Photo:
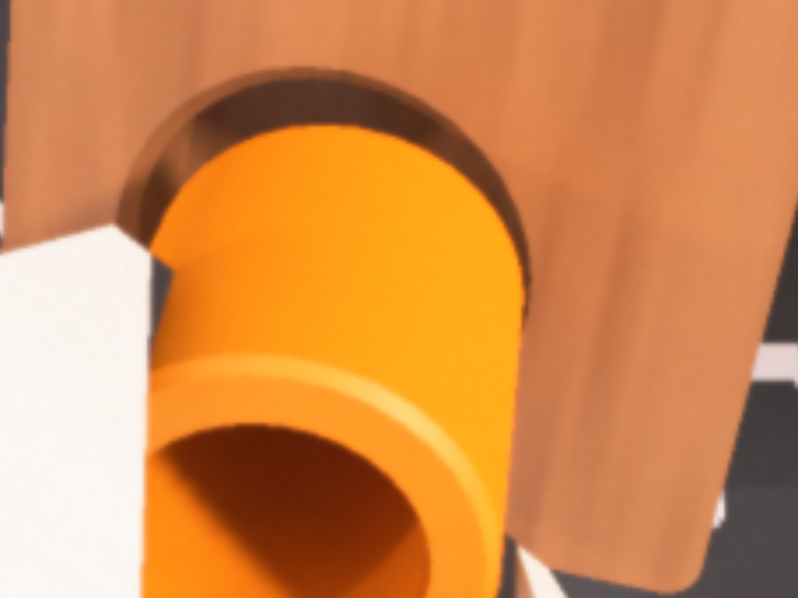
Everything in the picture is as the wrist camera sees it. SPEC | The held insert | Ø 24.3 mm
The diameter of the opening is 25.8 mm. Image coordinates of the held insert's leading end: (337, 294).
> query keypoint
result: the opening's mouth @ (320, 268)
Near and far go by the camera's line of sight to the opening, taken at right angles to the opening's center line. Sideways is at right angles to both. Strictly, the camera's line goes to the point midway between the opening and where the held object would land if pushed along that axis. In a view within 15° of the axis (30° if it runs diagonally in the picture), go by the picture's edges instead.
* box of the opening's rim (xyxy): [132, 84, 513, 435]
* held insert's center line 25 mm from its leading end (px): (275, 533)
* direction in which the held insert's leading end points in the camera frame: [0.05, -0.50, 0.86]
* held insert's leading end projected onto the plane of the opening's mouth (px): (345, 278)
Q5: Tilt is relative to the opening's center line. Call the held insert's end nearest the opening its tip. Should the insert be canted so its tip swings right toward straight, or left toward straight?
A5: Right
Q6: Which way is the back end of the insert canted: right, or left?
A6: It's canted right.
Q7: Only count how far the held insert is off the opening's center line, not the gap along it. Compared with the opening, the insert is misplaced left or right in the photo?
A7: Right
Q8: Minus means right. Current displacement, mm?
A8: -2 mm
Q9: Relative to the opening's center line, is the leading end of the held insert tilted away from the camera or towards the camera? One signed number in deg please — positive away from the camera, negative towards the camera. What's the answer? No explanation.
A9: -2
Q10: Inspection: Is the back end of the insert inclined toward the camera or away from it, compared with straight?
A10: The back end is inclined 2° away from the camera.
